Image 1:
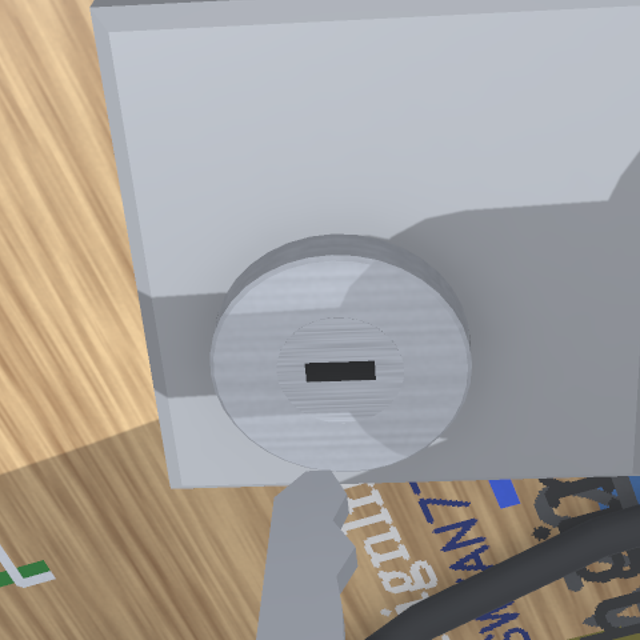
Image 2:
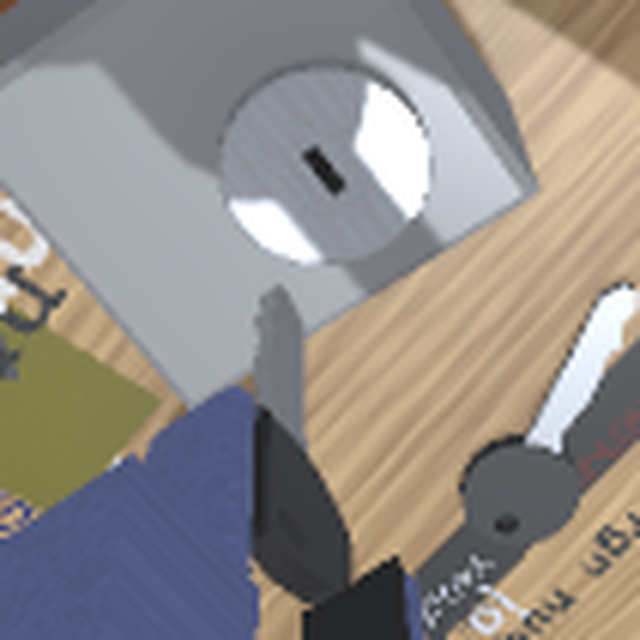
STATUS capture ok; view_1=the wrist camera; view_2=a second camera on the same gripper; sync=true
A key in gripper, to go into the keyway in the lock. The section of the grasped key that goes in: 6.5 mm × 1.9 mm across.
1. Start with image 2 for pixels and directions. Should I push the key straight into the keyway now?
No. Move the key 5.6 mm right and 4.0 mm to the near side. Then guide it straight in.
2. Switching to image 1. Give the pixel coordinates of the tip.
(319, 480)
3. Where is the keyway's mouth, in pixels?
(340, 371)
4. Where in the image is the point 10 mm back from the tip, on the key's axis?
(312, 568)
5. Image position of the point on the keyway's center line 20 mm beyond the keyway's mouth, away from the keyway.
(331, 505)
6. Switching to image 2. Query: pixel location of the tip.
(278, 295)
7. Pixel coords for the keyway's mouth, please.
(324, 171)
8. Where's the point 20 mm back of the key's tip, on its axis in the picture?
(278, 388)
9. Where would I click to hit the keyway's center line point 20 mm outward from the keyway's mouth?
(328, 241)
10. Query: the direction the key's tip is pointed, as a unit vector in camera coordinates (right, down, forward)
[0.00, -0.43, 0.90]
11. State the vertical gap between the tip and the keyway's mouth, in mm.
25.0 mm
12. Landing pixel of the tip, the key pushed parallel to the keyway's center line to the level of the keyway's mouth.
(279, 202)
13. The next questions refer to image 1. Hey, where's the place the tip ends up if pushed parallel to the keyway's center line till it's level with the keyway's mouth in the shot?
(332, 311)
